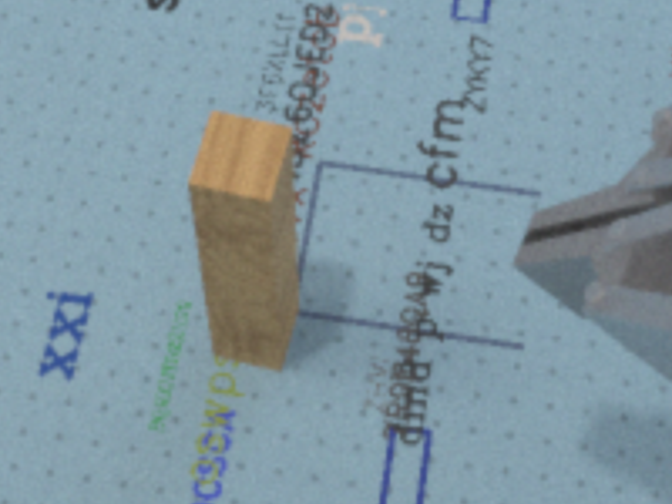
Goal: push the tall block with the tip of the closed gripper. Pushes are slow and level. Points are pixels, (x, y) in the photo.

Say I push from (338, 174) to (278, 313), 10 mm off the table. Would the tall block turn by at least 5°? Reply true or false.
true
